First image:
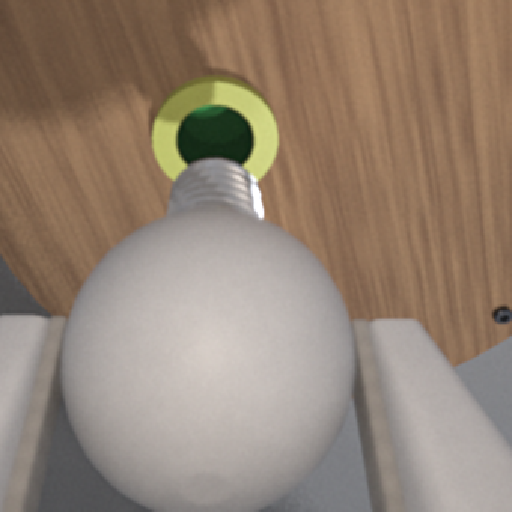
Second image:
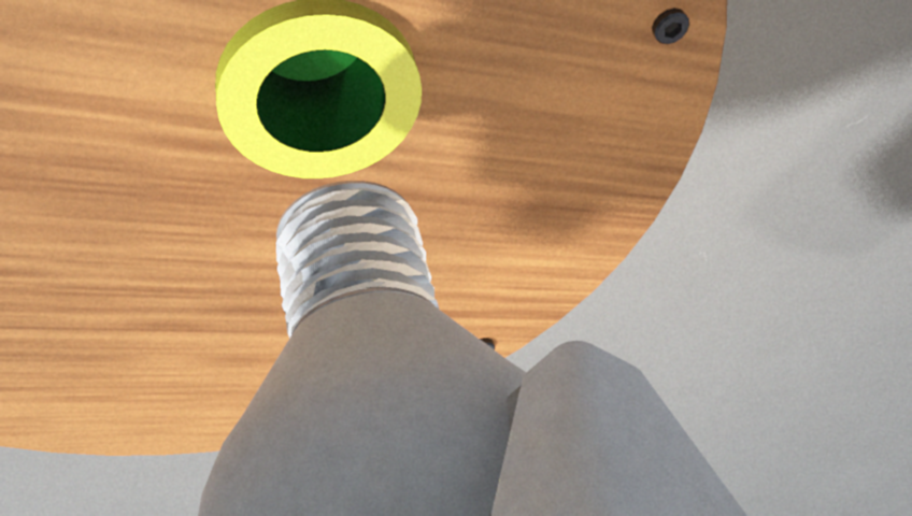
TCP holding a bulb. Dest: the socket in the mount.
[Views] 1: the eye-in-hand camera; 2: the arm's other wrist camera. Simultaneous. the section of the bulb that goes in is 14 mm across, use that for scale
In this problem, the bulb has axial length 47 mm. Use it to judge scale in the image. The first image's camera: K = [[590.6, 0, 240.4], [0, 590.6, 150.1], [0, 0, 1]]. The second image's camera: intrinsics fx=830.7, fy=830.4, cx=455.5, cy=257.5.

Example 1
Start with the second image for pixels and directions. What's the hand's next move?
It's lined up and straight, so guide it straight in.
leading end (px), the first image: [214, 196]
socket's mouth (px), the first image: [215, 141]
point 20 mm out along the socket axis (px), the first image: [214, 199]
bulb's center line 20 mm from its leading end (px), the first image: [212, 280]
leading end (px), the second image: [345, 227]
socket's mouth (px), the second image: [322, 103]
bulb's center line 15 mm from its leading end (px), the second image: [370, 352]
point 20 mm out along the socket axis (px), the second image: [346, 233]
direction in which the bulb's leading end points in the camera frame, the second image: [-0.23, -0.74, 0.63]
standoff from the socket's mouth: 19.2 mm
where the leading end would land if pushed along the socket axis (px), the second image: [322, 104]
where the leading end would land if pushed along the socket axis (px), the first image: [215, 141]

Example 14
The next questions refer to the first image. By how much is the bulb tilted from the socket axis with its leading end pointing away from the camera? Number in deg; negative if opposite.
0
